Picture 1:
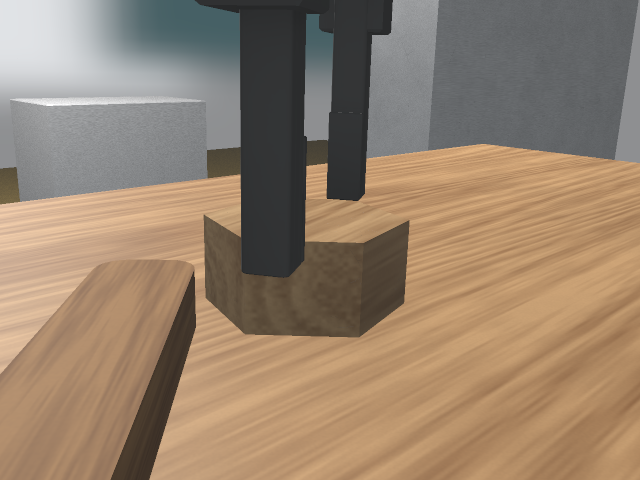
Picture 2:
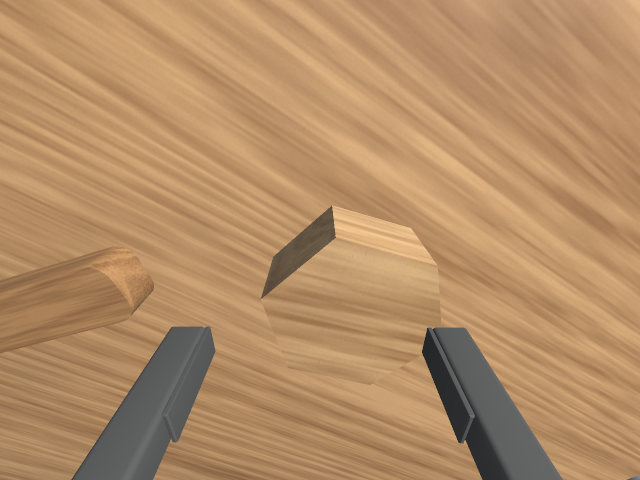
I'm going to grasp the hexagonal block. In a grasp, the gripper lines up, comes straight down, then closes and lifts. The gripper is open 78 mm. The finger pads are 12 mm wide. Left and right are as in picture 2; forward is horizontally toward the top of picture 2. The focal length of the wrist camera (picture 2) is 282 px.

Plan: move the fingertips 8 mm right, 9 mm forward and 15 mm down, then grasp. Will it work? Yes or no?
Yes
